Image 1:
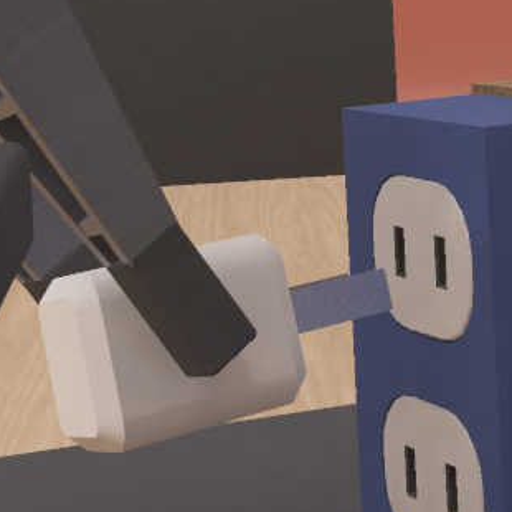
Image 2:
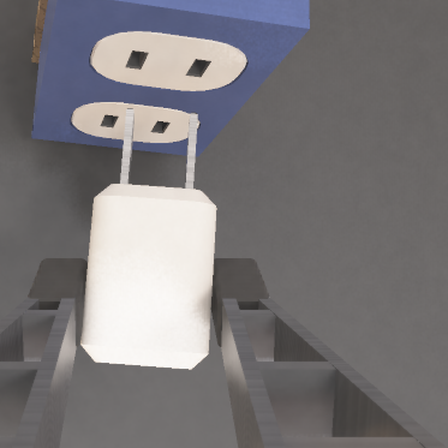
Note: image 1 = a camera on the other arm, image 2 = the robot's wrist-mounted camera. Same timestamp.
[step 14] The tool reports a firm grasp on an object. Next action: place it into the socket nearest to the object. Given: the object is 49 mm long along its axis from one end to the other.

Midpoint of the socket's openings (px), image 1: (419, 257)
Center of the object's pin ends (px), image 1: (369, 290)
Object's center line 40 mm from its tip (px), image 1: (127, 352)
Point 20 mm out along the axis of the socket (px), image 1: (306, 274)
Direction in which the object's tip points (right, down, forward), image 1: [0.86, -0.13, 0.49]
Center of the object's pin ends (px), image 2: (162, 114)
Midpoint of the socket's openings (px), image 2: (167, 64)
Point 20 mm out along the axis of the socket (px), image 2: (163, 158)
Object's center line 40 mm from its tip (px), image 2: (147, 314)
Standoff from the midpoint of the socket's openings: 9.3 mm
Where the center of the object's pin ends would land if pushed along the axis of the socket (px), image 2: (163, 72)
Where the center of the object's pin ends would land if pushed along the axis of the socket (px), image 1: (421, 282)
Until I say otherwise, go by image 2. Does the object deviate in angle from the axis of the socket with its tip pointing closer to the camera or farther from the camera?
Closer
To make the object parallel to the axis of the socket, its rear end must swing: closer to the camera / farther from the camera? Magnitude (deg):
Closer, 5°
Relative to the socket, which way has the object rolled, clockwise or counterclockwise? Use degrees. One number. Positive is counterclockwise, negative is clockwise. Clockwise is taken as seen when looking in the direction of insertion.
+12
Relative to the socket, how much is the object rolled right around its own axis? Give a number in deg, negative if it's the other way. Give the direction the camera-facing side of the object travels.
-12
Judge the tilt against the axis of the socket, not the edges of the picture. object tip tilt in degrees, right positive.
2
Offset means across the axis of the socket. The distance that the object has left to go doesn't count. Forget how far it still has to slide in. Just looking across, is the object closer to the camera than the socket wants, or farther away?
farther away
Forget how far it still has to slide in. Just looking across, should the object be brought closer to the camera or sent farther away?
closer
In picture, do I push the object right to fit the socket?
Yes
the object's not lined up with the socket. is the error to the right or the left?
to the left
